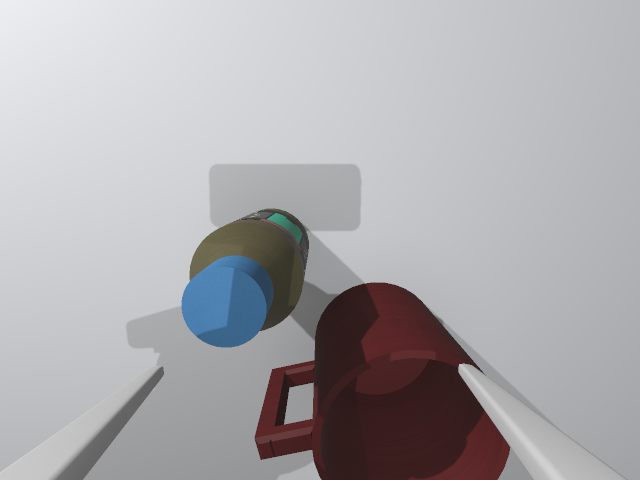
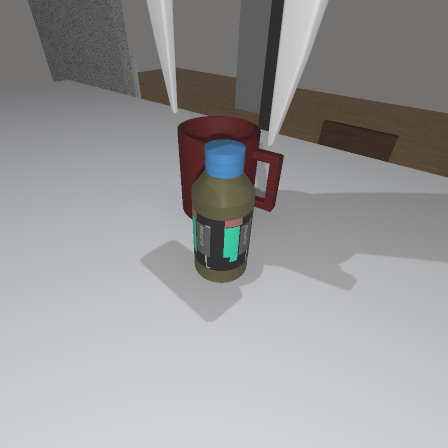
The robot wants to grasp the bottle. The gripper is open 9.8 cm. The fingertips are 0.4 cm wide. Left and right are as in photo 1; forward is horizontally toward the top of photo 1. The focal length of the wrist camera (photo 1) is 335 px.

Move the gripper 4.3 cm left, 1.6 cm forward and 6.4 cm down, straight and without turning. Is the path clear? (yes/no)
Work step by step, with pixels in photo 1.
Path of the gripper's tip: (311, 369) to (229, 272)
Height above the table: 11.5 cm to 5.1 cm
Nothing is in the way.
Answer: yes

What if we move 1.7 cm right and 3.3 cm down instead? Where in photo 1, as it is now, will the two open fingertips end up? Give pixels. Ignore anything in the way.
(239, 328) and (467, 326)

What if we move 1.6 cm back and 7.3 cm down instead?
(225, 324) and (401, 322)

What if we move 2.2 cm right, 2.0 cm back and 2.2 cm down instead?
(246, 385) and (486, 383)

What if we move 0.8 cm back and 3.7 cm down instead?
(203, 341) and (423, 339)
